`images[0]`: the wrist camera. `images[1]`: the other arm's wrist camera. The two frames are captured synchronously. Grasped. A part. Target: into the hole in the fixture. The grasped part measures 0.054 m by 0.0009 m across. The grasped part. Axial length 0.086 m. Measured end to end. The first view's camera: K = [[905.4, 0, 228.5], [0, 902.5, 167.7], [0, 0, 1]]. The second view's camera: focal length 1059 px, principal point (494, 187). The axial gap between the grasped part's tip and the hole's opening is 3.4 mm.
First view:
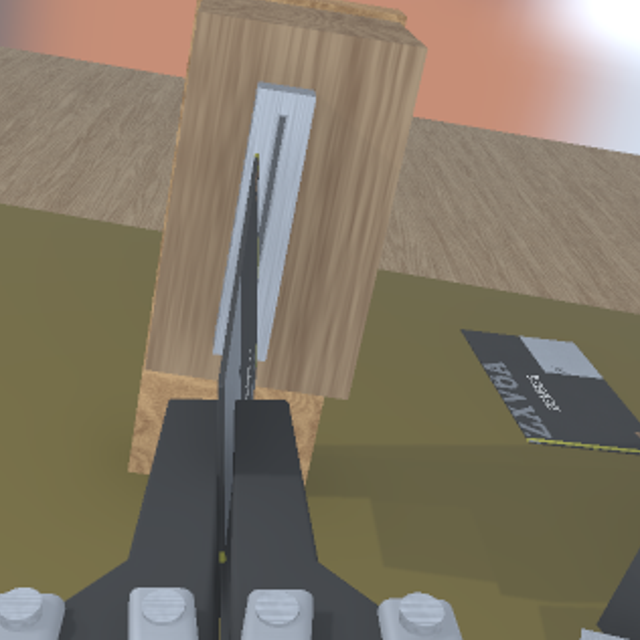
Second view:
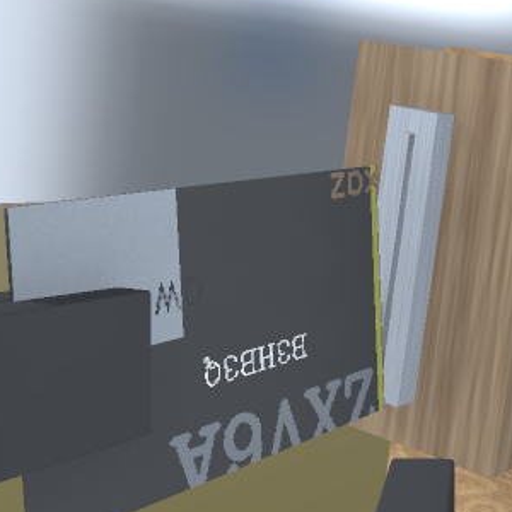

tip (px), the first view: (255, 264)
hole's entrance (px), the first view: (262, 231)
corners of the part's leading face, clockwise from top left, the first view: (254, 159), (258, 159), (257, 360), (253, 360)
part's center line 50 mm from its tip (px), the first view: (240, 395)
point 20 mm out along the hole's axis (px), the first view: (263, 267)
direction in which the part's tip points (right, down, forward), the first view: [0.08, -0.36, 0.93]
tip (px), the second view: (379, 288)
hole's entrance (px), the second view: (393, 256)
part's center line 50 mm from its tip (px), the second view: (201, 334)
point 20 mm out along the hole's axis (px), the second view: (337, 264)
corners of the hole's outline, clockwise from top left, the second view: (407, 138), (412, 139), (380, 371), (375, 370)
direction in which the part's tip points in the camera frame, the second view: [0.55, -0.09, 0.83]
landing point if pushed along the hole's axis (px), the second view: (388, 286)
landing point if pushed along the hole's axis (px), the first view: (255, 258)

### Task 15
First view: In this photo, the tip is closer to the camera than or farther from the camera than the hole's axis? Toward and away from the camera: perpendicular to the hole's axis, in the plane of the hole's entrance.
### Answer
farther

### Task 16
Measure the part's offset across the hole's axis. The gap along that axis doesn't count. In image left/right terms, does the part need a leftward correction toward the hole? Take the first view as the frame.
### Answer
No

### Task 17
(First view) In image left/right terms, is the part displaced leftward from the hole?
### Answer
Yes

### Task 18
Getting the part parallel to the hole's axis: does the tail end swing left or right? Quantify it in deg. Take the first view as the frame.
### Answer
right, 3.9°

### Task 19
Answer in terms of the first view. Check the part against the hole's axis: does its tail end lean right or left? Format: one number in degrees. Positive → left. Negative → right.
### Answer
3.9

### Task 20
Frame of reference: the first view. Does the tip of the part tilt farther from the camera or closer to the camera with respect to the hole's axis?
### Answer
closer

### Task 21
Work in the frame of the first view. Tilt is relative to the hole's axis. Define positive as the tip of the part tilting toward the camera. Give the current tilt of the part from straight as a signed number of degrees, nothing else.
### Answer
3.5

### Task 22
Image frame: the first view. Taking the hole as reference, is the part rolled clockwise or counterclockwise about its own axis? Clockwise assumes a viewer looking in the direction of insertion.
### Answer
counterclockwise

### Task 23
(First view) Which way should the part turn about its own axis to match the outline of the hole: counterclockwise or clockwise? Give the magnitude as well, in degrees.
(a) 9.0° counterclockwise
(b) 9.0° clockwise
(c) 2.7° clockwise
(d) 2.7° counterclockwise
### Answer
b
